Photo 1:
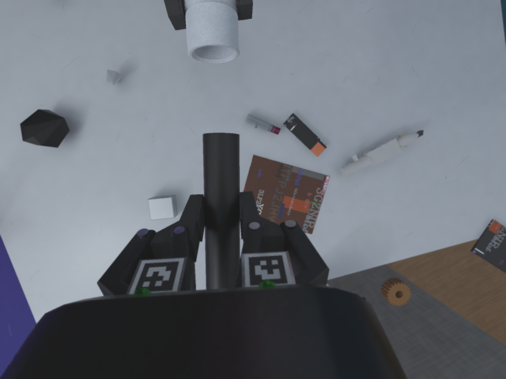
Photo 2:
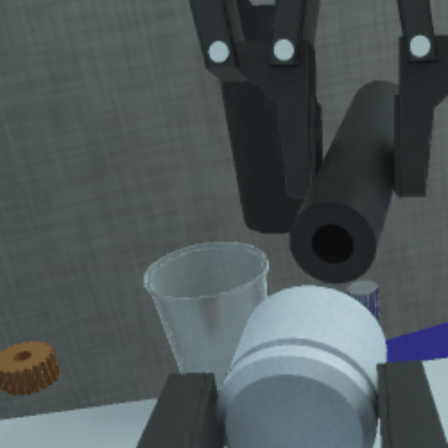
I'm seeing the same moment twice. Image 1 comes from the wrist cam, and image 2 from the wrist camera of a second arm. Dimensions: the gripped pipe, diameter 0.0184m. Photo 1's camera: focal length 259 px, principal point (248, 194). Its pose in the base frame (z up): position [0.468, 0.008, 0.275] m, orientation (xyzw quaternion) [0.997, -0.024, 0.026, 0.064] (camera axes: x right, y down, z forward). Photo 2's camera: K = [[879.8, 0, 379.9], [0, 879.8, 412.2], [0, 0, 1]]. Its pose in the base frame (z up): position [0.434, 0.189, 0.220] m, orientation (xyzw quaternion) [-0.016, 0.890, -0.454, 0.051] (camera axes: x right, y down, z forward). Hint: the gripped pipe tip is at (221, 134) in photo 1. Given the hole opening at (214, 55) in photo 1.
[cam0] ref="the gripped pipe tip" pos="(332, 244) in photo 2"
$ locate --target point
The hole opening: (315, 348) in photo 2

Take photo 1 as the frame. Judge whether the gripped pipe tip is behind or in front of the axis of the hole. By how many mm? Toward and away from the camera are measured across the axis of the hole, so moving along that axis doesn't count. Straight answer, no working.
2 mm in front
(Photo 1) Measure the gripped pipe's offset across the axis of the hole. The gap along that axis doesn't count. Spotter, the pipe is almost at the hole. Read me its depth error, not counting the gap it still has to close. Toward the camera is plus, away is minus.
+2 mm
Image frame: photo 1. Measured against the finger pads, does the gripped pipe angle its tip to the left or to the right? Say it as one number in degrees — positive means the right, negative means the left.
3
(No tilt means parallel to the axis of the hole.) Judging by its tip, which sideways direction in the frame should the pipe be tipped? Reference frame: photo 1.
Left
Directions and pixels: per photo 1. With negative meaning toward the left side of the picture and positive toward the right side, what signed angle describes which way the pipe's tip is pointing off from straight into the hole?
+3°
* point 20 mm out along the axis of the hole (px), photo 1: (216, 97)
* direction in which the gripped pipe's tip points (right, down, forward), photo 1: [0.00, -0.99, -0.13]
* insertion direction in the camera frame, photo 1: [-0.04, -0.99, -0.13]
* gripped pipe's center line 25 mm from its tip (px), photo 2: (350, 197)
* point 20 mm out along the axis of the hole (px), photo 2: (329, 294)
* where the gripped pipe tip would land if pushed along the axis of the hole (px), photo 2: (306, 339)
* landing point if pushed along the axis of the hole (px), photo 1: (216, 53)
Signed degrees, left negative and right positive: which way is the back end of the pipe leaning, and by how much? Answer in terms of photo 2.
+2°
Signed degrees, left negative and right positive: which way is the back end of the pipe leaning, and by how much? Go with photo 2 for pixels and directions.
+2°
